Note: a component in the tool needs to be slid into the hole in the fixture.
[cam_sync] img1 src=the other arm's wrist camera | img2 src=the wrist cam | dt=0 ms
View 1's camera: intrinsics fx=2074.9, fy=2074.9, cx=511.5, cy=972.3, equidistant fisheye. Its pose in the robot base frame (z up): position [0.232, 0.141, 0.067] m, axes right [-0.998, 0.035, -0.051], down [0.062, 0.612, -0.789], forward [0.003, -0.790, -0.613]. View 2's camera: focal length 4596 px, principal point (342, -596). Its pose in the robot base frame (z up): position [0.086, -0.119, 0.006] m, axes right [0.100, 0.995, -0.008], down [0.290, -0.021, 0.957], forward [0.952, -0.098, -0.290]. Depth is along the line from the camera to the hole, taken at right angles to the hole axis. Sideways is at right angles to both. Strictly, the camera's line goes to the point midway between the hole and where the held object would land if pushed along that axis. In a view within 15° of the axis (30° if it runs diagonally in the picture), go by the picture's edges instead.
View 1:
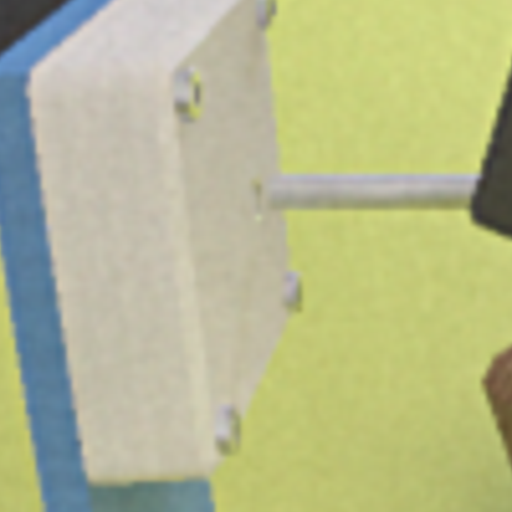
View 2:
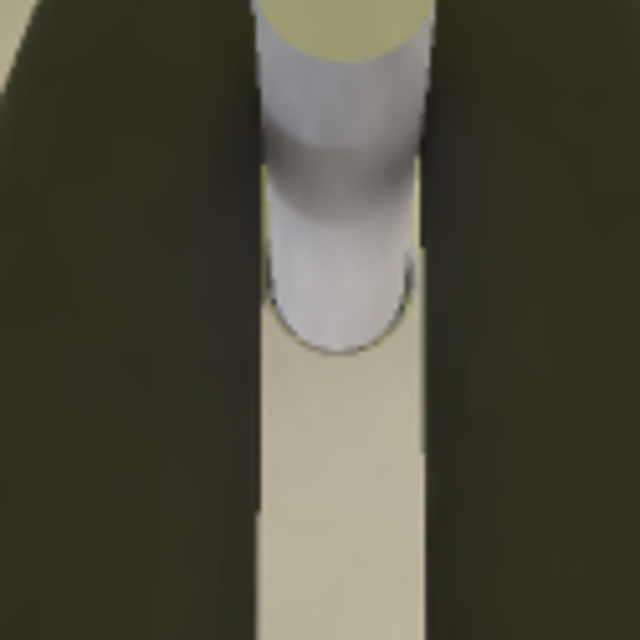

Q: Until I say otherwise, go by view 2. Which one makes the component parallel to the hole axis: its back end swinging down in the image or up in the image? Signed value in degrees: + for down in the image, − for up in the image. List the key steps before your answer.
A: Tip at (338, 283)
50 mm back along its center line: (344, 10)
If it were straight, that would be at (337, 81)
The difference has a component of 71.6 px up in the image
At about 36.97 px/mm, that's 71.6 / 36.97 = 1.9 mm
Its back end leans asin(1.9 / 50) = 2° that way, so its tip points down in the image
Answer: 2
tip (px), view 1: (271, 193)
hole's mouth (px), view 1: (257, 198)
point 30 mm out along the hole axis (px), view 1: (475, 187)
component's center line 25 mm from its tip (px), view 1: (453, 191)
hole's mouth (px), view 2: (338, 273)
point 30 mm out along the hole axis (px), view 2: (338, 167)
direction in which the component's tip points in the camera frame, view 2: [0.00, 0.33, 0.94]
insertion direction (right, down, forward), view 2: [0.00, 0.29, 0.96]
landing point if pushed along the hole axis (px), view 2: (338, 289)
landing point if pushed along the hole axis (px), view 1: (256, 194)
